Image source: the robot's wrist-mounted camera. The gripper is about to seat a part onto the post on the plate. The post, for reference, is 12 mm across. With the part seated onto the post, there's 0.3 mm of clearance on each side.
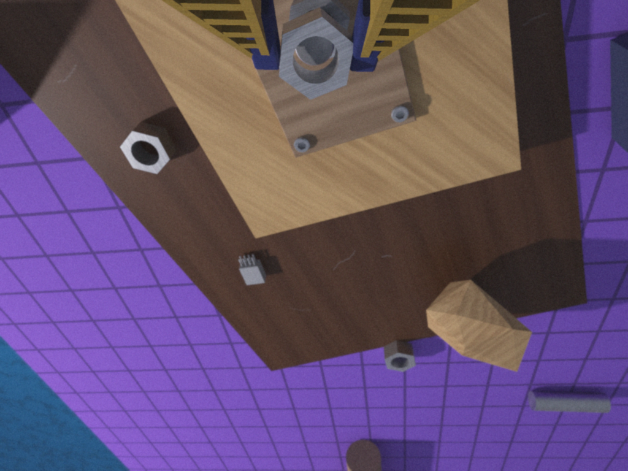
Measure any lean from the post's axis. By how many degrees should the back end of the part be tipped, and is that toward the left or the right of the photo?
7°, toward the left.
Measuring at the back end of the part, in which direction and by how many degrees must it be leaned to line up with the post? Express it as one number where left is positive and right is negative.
+7°
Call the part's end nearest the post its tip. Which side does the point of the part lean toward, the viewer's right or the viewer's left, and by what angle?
The viewer's left, 7°
